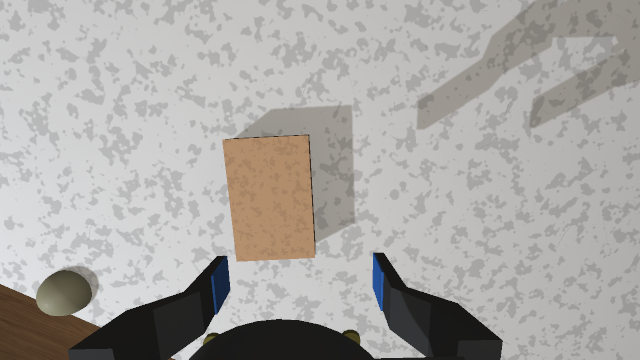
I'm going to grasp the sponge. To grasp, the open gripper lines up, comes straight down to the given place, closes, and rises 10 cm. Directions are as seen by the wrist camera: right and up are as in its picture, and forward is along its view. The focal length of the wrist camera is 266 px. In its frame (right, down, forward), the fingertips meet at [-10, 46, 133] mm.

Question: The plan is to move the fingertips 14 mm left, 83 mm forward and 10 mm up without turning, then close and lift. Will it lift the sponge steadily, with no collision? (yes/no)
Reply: no

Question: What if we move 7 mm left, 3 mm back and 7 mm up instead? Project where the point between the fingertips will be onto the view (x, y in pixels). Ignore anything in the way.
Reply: [286, 259]

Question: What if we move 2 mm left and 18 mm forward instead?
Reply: [300, 260]

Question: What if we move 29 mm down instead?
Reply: [300, 329]

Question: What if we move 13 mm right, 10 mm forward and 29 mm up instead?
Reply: [327, 211]
